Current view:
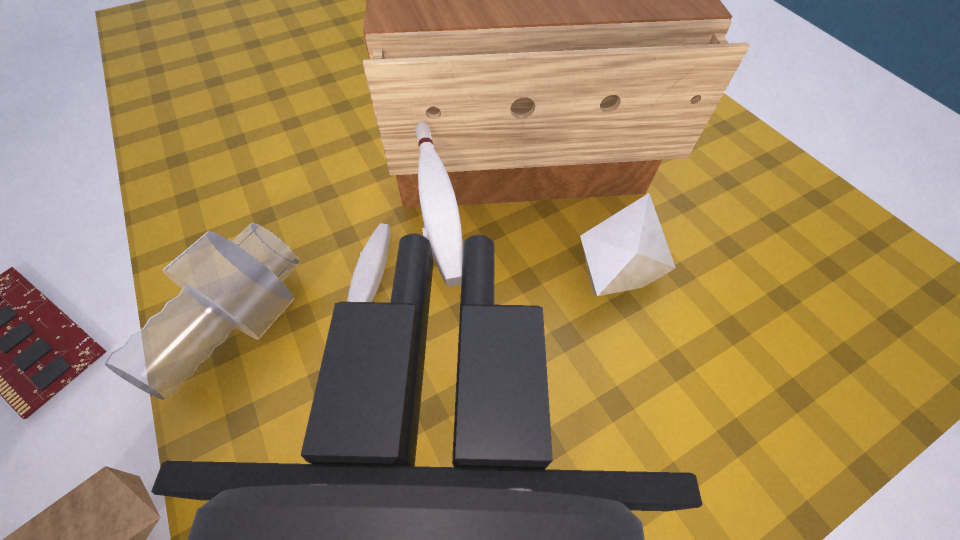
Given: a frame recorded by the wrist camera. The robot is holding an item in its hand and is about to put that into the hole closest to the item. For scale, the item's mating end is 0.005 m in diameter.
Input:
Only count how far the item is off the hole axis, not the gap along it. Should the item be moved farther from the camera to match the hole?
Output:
No

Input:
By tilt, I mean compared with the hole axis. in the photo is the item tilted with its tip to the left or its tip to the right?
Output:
left

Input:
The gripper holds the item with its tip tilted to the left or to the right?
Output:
The tip is tilted to the left.

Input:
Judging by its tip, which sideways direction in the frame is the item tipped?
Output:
Left

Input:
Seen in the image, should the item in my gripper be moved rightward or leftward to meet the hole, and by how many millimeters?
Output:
Rightward, 4.3 mm

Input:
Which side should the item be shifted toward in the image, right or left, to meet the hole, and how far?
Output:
Right, 4.3 mm

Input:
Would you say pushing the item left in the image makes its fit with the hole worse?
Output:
Yes
